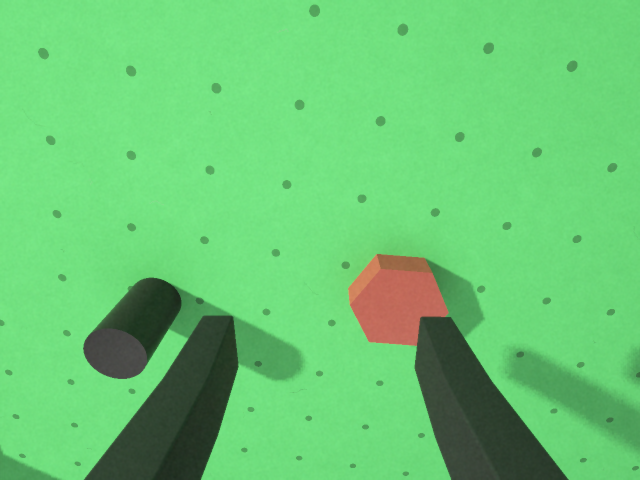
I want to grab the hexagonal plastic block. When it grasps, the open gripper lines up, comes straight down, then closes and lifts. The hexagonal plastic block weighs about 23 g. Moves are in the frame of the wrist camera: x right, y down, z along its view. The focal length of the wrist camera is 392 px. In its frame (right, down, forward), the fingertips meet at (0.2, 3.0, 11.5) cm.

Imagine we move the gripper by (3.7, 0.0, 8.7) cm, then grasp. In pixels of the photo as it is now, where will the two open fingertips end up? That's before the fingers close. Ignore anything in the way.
(344, 298) and (447, 299)

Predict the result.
It's held firmly, and lifts cleanly.

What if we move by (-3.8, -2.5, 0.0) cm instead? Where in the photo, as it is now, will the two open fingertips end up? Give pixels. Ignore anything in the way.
(107, 258) and (287, 259)

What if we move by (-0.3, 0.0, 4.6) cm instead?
(252, 313) and (381, 313)
